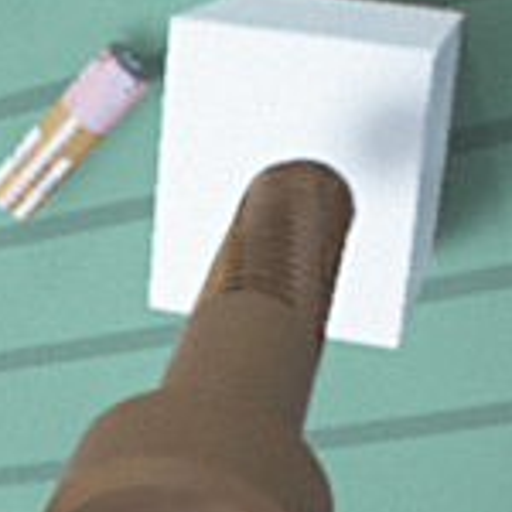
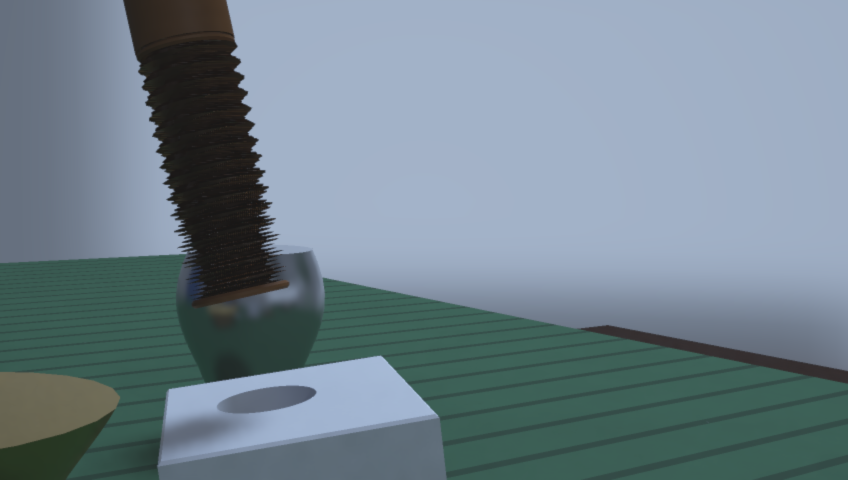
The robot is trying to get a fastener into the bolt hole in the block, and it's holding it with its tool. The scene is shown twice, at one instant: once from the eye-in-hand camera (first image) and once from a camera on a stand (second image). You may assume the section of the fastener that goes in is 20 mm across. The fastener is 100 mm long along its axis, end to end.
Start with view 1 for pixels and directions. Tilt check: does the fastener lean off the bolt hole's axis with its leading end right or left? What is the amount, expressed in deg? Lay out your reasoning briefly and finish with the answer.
Leading end at (296, 210)
50 mm back along its center line: (248, 356)
If it were straight, that would be at (221, 305)
The difference has a component of 24.5 px right
At about 7.23 px/mm, that's 24.5 / 7.23 = 3.4 mm
Its rear end leans asin(3.4 / 50) = 4° that way, so its leading end points left
Answer: Left, 4°

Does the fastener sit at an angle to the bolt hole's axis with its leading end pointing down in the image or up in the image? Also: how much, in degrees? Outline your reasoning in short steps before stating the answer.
Leading end at (296, 210)
50 mm back along its center line: (248, 356)
If it were straight, that would be at (221, 305)
The difference has a component of 50.7 px down in the image
At about 6.96 px/mm, that's 50.7 / 6.96 = 7.3 mm
Its rear end leans asin(7.3 / 50) = 8° that way, so its leading end points up in the image
Answer: Up, 8°

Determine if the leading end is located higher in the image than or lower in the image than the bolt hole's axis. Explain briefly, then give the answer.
Leading end at (296, 210), bolt hole at (304, 208)
Gap along the axis ≈ 22.0 mm
Pushed straight in, it lands at (320, 179)
Its miss has a component of 30.1 px up in the image
Scale that way ≈ 5.23 px/mm
Offset = 30.1 / 5.23 = 5.8 mm
Answer: Higher

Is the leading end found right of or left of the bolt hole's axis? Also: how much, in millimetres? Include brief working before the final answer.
Leading end at (296, 210), bolt hole at (304, 208)
Gap along the axis ≈ 22.0 mm
Pushed straight in, it lands at (320, 179)
Its miss has a component of 16.1 px right
Scale that way ≈ 5.3 px/mm
Offset = 16.1 / 5.3 = 3.0 mm
Answer: Right, 3.0 mm
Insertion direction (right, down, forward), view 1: [0.19, -0.23, 0.95]
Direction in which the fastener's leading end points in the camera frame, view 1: [0.12, -0.37, 0.92]
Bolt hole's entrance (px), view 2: (266, 398)
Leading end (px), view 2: (241, 298)
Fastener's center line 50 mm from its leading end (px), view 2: (185, 48)
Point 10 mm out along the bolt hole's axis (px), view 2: (260, 350)
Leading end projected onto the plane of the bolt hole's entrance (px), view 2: (256, 407)

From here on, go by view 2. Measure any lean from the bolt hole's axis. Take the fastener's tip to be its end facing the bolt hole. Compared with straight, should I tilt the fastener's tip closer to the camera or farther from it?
Farther from the camera.
